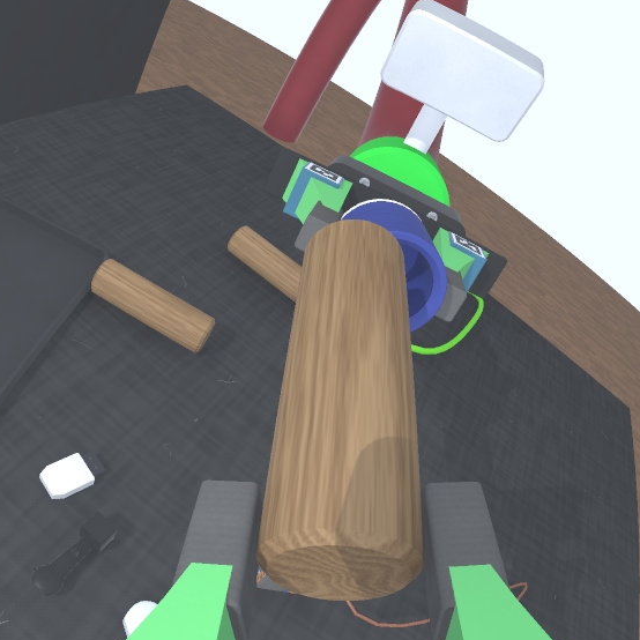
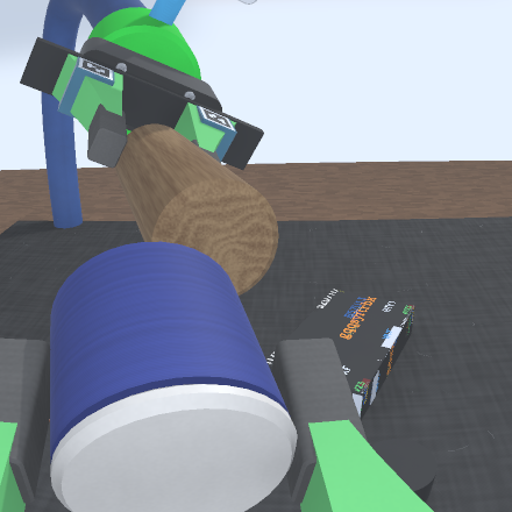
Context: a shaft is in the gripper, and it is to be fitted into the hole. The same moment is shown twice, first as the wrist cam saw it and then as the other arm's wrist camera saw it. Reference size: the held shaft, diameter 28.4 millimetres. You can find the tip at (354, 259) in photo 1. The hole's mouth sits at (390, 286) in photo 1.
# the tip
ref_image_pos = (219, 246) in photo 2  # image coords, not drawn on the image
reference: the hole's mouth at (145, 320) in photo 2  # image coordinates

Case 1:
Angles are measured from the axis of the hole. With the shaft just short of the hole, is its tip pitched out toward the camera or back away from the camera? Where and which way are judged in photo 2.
Out toward the camera

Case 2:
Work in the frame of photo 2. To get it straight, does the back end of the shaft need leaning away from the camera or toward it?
Toward the camera

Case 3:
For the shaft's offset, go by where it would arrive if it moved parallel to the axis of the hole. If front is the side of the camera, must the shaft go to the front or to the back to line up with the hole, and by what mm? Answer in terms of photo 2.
To the back, 3 mm.

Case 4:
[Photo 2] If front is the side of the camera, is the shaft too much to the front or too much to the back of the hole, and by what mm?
Too much to the front, 3 mm.

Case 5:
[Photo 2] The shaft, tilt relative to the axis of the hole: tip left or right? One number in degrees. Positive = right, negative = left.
4.3
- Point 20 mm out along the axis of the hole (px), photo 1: (398, 316)
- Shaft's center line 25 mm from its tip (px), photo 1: (351, 315)
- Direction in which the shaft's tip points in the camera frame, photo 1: [0.05, -0.66, 0.75]
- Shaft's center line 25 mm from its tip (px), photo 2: (193, 212)
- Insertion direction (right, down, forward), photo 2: [0.15, 0.44, -0.88]
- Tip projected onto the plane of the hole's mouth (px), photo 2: (234, 279)
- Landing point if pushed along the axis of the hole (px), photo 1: (351, 244)

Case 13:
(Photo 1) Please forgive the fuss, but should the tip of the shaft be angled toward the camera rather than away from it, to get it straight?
No
